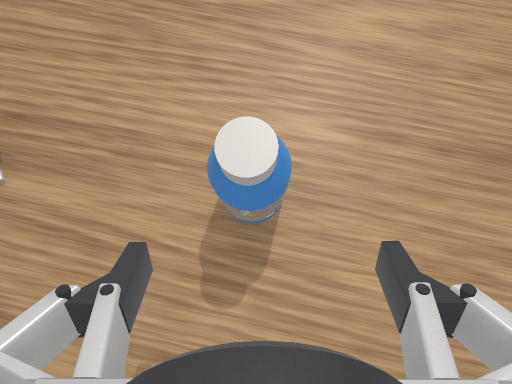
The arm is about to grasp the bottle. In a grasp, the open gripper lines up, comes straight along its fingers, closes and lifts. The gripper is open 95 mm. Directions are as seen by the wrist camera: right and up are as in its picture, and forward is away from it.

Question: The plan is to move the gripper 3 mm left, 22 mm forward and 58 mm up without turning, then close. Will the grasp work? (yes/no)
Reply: yes

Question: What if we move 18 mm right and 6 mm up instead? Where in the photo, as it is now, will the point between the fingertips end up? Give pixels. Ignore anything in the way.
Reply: (305, 241)

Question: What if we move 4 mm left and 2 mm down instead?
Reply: (254, 261)

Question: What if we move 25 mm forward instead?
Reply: (262, 247)

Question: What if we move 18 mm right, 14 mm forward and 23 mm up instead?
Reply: (301, 200)

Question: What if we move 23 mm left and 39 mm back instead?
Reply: (191, 279)

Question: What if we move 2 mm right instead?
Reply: (269, 256)
